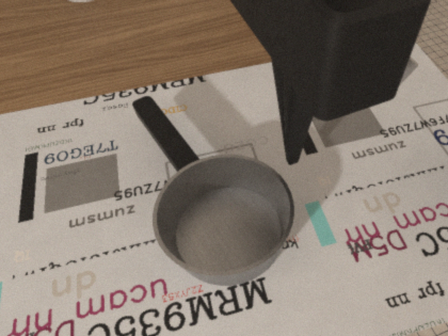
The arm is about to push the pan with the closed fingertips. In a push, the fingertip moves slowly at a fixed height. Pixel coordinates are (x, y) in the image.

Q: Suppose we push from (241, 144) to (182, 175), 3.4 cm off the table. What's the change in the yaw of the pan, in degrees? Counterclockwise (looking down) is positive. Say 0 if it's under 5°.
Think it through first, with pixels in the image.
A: In the image, it goes mostly left.
The center of mass is at (221, 216). Projected to the push's height, it's at (218, 205).
The push's line passes above the center of mass.
Pushing left, above the center of mass, turns it counterclockwise.
Answer: 19
